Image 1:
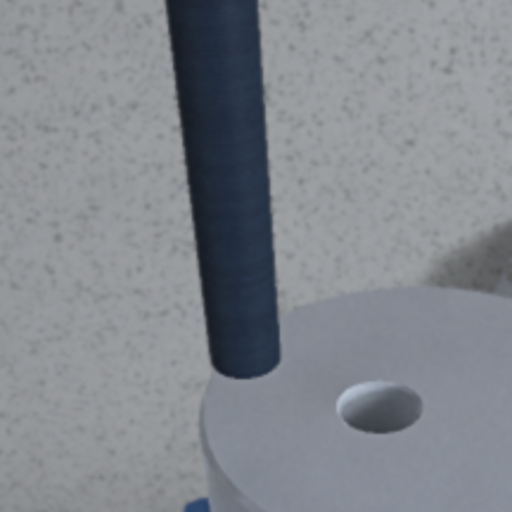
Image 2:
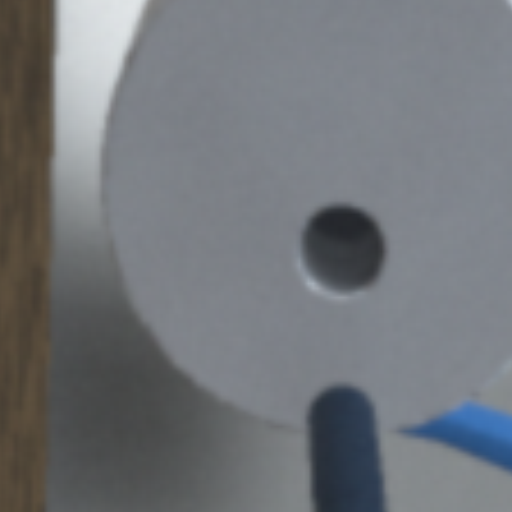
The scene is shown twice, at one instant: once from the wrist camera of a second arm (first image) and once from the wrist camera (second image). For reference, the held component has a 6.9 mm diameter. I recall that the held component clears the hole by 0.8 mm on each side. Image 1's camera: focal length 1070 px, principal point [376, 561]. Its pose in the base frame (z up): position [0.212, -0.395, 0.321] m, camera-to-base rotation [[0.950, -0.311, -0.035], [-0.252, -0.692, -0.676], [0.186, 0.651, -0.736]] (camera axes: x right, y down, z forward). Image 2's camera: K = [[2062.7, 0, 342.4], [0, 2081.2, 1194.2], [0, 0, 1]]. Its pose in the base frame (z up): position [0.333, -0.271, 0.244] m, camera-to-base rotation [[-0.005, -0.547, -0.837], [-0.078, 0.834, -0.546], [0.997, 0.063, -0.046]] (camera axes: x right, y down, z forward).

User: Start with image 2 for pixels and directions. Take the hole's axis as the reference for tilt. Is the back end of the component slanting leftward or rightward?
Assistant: It slants rightward.
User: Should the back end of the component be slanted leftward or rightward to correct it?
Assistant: It should be slanted leftward.
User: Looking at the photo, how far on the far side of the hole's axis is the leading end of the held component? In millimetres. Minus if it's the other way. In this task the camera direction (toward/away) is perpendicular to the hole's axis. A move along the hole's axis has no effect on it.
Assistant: 13.3
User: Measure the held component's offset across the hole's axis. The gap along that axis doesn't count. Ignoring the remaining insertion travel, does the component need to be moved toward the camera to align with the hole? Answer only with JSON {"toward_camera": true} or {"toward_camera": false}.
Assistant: {"toward_camera": true}
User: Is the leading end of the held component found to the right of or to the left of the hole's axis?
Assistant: right
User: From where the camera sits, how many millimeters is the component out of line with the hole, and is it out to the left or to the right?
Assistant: 0.7 mm, to the right
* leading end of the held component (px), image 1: [245, 356]
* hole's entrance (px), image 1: [379, 406]
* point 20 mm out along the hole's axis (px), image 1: [380, 228]
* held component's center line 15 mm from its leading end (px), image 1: [232, 216]
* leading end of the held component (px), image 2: [341, 419]
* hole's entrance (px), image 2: [341, 251]
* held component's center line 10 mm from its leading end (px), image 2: [345, 461]
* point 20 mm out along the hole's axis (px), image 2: [338, 326]
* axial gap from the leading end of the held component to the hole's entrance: 8.0 mm
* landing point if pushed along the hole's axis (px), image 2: [342, 387]
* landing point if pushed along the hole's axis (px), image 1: [252, 422]
